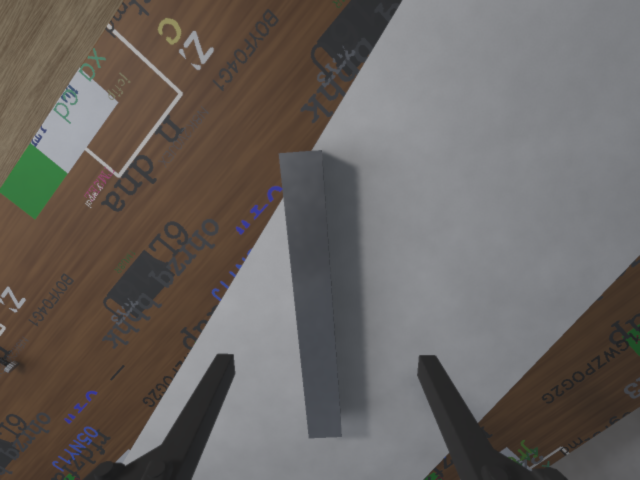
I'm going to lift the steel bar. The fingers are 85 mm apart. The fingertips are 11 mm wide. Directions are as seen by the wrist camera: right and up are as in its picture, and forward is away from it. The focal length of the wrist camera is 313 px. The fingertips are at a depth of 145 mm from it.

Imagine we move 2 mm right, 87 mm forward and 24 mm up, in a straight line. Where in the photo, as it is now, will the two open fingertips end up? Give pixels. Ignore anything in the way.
(268, 286) and (383, 286)

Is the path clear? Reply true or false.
true

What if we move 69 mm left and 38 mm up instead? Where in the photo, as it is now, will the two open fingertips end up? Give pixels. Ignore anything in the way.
(86, 281) and (267, 282)

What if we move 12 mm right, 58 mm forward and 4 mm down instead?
(277, 334) and (409, 335)

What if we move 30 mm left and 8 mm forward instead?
(177, 357) and (350, 359)

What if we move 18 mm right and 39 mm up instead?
(274, 279) and (457, 280)

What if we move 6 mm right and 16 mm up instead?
(247, 329) and (430, 330)

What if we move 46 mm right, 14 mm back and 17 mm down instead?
(334, 418) and (538, 420)

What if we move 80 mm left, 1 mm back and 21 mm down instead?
(62, 411) and (244, 413)
